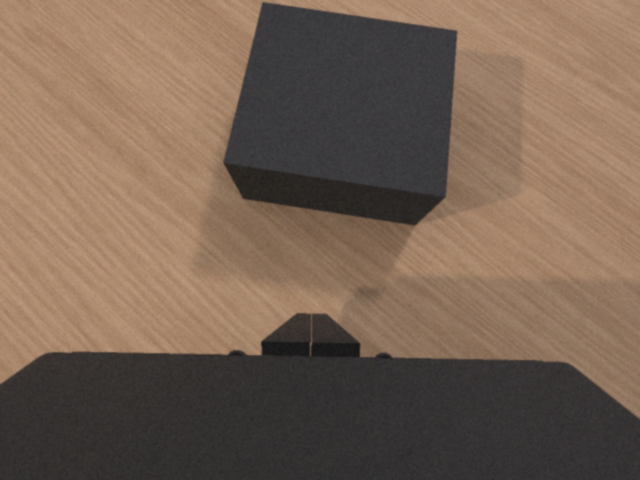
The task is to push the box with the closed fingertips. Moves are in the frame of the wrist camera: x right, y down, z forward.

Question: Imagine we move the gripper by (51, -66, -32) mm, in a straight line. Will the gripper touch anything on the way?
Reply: No
